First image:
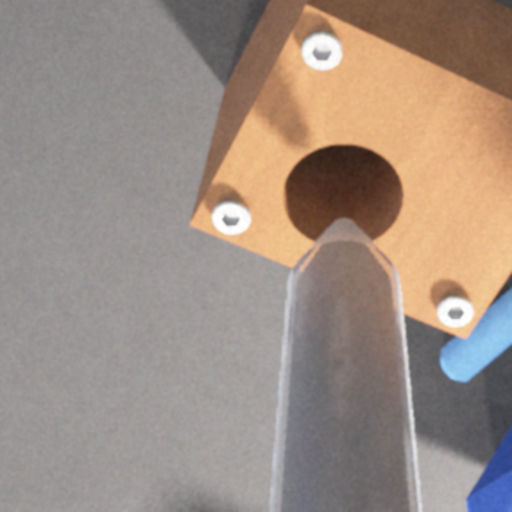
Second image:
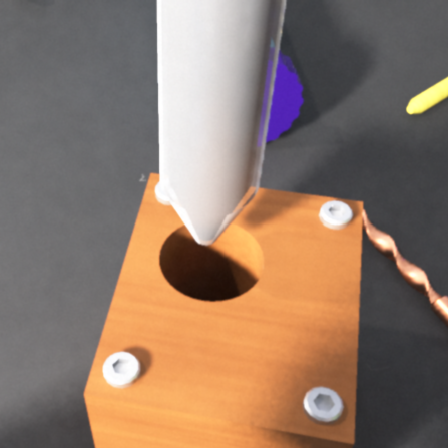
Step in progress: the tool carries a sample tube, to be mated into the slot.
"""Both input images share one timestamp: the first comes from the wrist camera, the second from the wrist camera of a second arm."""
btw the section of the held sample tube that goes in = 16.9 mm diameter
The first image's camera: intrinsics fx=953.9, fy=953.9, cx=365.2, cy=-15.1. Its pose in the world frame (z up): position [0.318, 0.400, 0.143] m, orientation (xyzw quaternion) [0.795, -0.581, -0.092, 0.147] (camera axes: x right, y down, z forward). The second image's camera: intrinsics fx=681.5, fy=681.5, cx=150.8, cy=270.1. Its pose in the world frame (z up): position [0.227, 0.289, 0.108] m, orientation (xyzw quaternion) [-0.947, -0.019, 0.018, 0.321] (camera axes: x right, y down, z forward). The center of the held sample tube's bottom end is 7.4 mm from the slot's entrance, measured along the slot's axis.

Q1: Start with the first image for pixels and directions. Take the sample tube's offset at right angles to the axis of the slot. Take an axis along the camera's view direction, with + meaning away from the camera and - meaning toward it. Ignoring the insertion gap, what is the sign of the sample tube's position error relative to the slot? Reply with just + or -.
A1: +
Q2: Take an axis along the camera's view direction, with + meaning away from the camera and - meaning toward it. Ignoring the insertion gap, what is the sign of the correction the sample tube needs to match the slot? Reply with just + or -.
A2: -
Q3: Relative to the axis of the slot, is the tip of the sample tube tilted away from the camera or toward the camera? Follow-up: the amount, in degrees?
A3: 0°
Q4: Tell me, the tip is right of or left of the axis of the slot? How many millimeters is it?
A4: 0.1 mm right
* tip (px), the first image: (343, 229)
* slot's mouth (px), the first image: (343, 197)
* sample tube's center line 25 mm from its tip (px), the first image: (344, 333)
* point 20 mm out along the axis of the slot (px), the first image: (343, 269)
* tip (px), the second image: (206, 236)
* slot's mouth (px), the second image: (211, 258)
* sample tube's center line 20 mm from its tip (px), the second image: (211, 158)
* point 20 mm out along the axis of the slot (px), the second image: (216, 187)
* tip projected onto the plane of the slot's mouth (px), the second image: (204, 260)
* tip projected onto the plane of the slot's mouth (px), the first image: (343, 204)
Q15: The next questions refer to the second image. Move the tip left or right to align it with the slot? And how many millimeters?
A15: 1.3 mm right
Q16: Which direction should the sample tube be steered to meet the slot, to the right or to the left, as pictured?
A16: It should be steered to the right.
